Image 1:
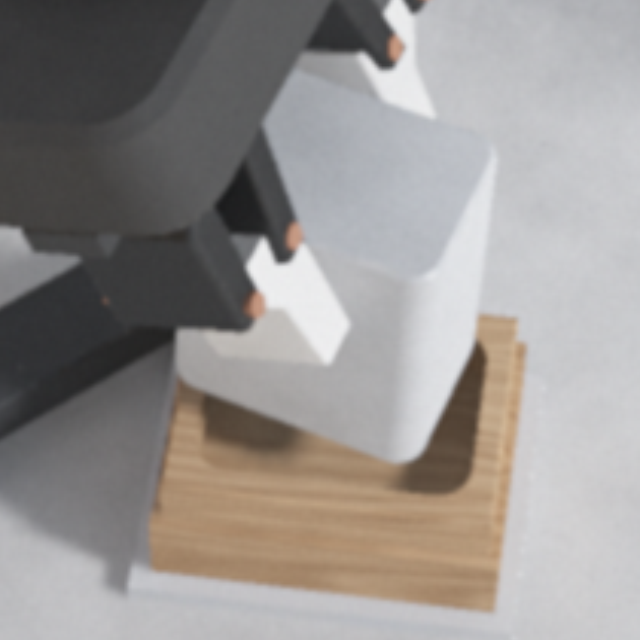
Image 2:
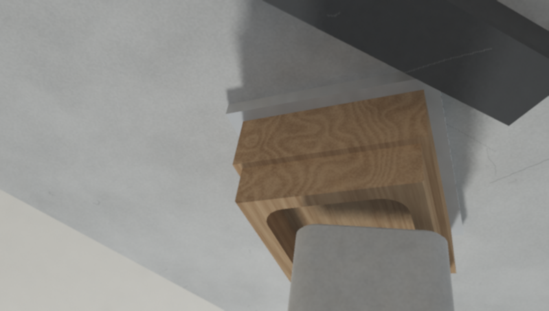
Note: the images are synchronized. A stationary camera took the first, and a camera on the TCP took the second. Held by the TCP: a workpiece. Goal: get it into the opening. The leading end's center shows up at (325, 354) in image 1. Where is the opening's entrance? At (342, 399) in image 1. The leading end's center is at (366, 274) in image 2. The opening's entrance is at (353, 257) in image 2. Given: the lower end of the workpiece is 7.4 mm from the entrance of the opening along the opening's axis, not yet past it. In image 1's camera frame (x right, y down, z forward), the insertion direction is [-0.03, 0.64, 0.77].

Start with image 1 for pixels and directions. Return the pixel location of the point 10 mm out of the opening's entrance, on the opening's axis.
(343, 369)
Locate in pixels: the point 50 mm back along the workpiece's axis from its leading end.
(336, 196)
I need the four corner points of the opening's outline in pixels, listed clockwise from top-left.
(221, 302), (491, 334), (468, 500), (190, 466)
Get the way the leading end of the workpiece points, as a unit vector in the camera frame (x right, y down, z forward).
[-0.06, 0.63, 0.78]
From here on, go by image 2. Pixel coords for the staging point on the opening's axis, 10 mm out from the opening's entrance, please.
(352, 291)
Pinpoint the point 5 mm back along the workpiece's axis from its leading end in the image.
(366, 292)
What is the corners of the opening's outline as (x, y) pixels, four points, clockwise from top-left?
(258, 211), (405, 195), (434, 297), (316, 301)
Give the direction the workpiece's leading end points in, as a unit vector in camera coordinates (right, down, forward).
[0.13, -0.77, 0.63]
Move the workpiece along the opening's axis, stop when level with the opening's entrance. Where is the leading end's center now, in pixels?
(366, 249)
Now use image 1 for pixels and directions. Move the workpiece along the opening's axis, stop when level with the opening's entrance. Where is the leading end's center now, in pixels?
(325, 376)
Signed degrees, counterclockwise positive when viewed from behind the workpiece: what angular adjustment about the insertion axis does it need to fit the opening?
+15
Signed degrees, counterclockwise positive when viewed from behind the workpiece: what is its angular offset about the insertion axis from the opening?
-15
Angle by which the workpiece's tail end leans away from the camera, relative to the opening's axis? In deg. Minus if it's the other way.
-1
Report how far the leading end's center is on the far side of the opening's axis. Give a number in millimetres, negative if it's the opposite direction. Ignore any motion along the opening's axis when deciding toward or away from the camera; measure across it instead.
4.9
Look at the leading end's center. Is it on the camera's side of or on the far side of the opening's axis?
far side
